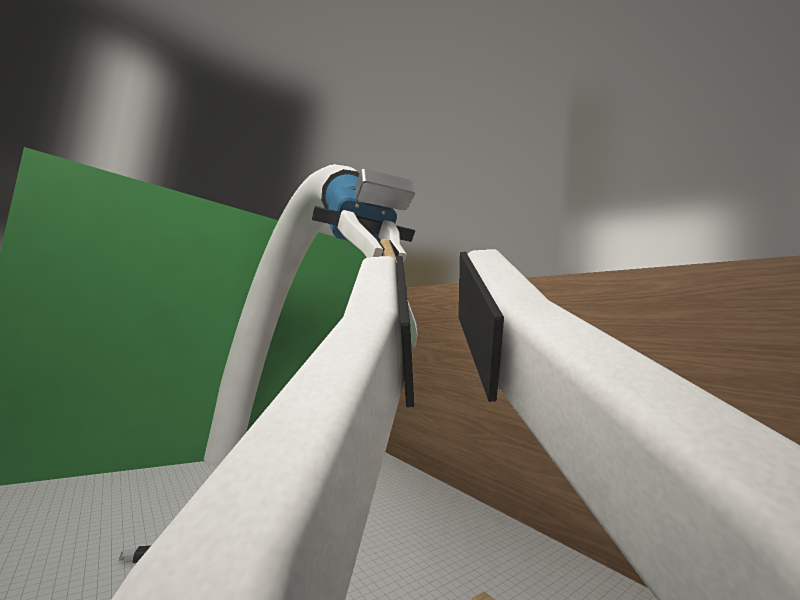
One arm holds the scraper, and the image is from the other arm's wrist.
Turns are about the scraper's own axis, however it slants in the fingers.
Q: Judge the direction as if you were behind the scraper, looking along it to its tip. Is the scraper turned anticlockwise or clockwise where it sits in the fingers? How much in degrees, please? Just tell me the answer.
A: 15.3 degrees clockwise

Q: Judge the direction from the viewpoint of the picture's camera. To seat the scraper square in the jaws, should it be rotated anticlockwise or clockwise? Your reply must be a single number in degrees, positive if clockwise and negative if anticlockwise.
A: 15.3
